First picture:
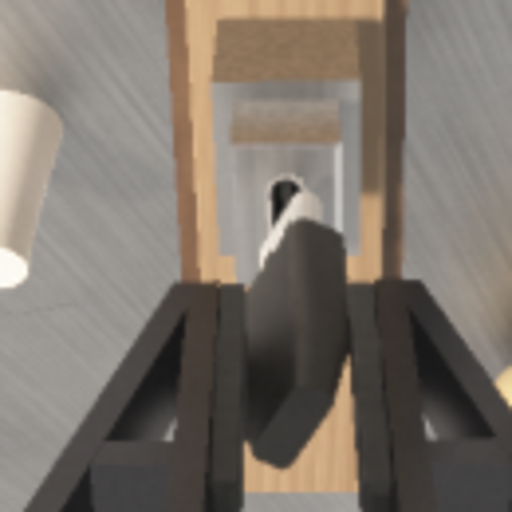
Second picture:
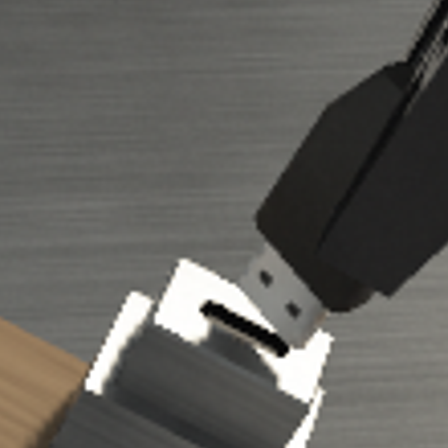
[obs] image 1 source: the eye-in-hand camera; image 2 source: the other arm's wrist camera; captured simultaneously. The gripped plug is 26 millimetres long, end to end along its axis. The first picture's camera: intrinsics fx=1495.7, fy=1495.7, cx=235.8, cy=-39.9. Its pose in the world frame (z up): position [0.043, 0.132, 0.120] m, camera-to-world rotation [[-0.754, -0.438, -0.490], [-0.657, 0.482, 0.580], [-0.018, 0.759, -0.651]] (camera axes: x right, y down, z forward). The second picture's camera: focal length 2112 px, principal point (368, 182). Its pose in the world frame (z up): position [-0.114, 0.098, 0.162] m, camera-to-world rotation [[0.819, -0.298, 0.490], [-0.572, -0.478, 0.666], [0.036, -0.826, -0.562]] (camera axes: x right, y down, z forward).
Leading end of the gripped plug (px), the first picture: (289, 227)
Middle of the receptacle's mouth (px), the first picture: (287, 219)
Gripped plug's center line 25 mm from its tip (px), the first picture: (292, 414)
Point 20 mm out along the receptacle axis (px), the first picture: (285, 366)
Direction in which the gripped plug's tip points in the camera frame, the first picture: [0.03, -0.38, 0.92]
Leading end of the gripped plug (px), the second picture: (271, 315)
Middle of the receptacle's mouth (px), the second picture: (244, 329)
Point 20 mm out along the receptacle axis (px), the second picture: (345, 165)
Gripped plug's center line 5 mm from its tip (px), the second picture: (297, 276)
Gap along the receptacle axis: 3.0 mm
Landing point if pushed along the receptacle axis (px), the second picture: (256, 338)
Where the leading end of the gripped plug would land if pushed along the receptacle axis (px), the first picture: (289, 207)
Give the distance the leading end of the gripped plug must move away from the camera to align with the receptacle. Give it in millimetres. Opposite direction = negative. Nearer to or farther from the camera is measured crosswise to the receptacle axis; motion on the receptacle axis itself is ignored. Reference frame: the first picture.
1.3
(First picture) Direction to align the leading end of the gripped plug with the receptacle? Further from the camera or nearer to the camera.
Further
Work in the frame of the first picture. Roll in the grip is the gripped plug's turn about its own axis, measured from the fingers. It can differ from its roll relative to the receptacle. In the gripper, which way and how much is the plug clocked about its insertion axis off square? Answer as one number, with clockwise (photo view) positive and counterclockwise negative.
30°
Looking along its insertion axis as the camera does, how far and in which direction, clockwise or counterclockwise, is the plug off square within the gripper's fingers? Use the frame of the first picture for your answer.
It's 30° clockwise off square in the fingers.
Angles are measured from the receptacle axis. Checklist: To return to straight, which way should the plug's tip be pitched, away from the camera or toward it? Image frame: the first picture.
The tip should be pitched 2° toward the camera.
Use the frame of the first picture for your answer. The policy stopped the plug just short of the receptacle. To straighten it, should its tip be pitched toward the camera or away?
Its tip should be pitched toward the camera.
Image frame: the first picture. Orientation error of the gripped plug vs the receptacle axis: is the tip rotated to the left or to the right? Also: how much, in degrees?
Left, 1°
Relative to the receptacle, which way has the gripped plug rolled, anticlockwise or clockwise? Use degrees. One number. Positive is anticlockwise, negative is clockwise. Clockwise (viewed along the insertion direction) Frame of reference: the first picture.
-30
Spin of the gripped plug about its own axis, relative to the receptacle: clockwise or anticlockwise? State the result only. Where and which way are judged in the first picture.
Clockwise
